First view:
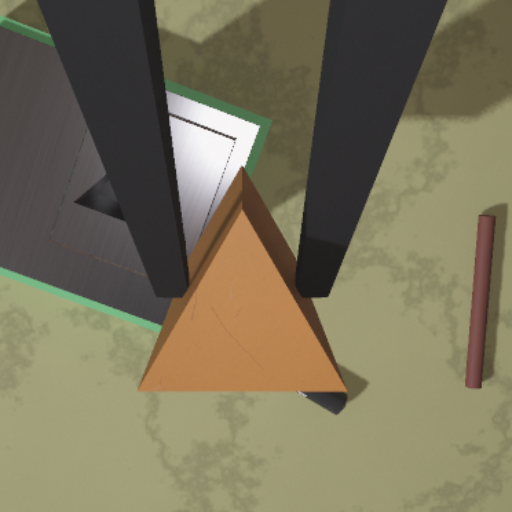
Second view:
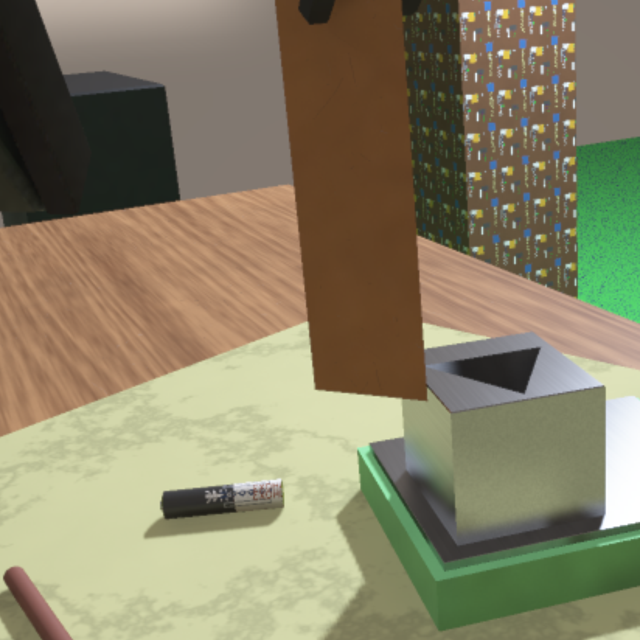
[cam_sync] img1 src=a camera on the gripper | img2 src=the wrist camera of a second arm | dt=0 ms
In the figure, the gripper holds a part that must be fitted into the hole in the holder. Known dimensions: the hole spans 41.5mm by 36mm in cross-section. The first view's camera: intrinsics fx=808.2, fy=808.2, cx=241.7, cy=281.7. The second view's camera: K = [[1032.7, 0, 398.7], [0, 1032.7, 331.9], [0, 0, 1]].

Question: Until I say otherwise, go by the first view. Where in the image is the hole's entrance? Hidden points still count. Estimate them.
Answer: (141, 191)

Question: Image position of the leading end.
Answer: (242, 227)

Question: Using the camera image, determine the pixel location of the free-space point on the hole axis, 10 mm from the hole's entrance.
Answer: (137, 193)

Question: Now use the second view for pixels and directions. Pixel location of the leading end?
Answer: (384, 382)

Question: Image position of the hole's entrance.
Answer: (495, 368)

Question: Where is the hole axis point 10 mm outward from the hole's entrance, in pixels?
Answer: (494, 338)

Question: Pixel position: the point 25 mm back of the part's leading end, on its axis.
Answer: (378, 305)

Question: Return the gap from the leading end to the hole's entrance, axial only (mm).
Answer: 1.6

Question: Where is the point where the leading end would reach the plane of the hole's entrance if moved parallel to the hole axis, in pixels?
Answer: (385, 387)

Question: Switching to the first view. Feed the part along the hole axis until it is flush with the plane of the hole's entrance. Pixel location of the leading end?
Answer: (242, 226)

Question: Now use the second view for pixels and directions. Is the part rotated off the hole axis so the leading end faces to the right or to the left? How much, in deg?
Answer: 0 degrees

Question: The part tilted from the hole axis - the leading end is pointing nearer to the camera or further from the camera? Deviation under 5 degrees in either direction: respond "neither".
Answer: neither

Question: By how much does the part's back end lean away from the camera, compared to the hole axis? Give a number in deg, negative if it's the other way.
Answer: 0

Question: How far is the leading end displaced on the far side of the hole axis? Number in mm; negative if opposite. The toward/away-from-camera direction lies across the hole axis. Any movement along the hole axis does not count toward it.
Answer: -11.4

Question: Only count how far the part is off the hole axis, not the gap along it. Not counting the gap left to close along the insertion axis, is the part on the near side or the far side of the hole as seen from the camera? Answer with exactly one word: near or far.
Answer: near

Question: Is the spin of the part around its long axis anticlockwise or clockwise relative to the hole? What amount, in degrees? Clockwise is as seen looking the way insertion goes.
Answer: 21 degrees anticlockwise

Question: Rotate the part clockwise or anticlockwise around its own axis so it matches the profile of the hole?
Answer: clockwise
